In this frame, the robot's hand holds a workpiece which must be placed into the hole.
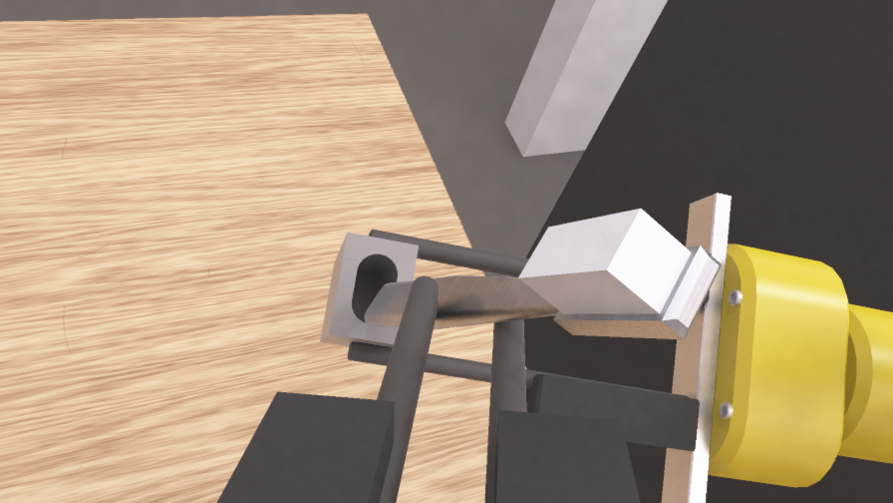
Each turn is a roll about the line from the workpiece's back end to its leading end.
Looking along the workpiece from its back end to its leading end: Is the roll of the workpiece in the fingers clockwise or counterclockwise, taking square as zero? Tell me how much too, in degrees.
29° clockwise
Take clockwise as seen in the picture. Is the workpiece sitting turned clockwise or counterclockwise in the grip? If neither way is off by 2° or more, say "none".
clockwise
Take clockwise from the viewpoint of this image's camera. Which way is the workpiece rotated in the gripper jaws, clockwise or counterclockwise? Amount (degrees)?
29° clockwise
